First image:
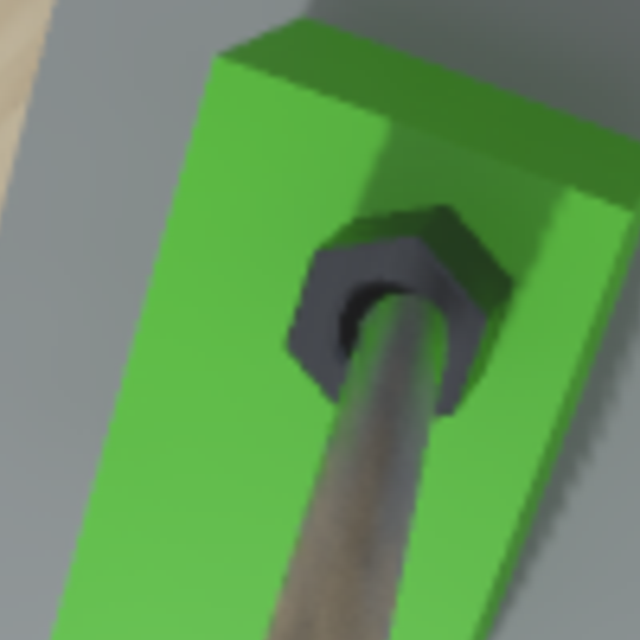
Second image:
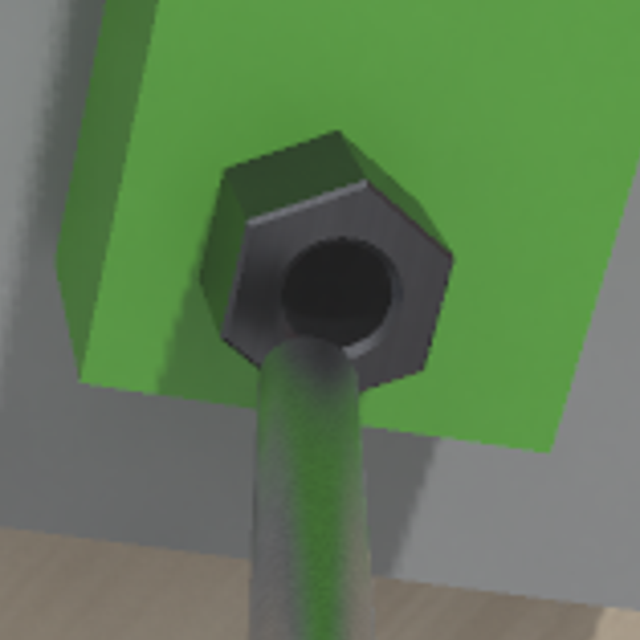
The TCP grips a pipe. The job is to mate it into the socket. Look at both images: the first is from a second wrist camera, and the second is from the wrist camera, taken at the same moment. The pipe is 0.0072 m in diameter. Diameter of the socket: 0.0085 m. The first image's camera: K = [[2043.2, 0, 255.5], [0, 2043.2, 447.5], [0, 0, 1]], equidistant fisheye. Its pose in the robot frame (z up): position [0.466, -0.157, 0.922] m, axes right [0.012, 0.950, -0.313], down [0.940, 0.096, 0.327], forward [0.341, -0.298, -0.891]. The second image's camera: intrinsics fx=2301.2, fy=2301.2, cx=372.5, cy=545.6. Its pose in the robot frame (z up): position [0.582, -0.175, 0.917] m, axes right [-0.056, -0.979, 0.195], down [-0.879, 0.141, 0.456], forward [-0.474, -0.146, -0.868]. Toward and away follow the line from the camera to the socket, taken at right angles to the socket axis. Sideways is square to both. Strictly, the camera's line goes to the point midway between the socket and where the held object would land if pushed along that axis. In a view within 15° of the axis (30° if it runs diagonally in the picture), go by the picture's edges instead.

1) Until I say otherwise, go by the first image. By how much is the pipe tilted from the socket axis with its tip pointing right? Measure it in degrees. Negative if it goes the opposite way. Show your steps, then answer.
Tip at (404, 335)
30 mm back along its center line: (365, 492)
If it were straight, that would be at (295, 457)
The difference has a component of 68.3 px right
At about 14.19 px/mm, that's 68.3 / 14.19 = 4.8 mm
Its tail end leans asin(4.8 / 30) = 9° that way, so its tip points left
Answer: -9
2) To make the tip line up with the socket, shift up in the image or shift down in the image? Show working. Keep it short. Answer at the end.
Tip at (404, 335), socket at (383, 334)
Gap along the axis ≈ 8.4 mm
Pushed straight in, it lands at (428, 308)
Its miss has a component of 30.9 px up in the image
Scale that way ≈ 11.18 px/mm
Offset = 30.9 / 11.18 = 2.8 mm
Answer: down
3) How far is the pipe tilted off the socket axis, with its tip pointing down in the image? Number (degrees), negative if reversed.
-4
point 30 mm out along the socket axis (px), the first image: (277, 449)
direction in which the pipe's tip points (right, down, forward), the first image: [0.16, -0.40, 0.90]
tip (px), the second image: (307, 383)
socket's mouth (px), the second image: (338, 299)
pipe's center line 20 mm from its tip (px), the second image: (309, 491)
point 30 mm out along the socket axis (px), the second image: (424, 470)
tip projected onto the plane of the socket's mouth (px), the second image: (288, 339)
